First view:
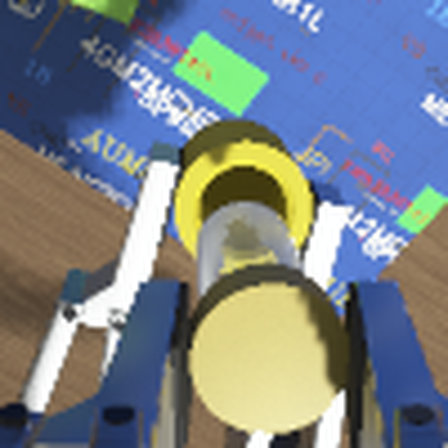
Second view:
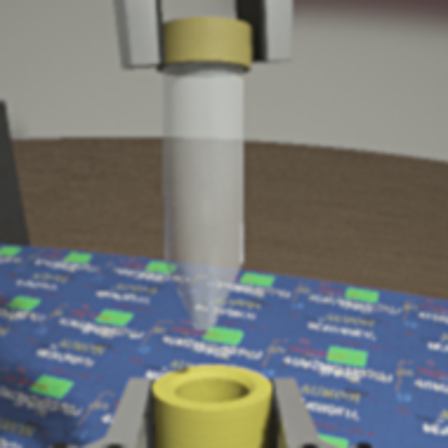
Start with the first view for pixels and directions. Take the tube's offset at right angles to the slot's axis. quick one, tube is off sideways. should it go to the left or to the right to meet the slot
to the right
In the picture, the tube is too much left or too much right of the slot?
Too much left
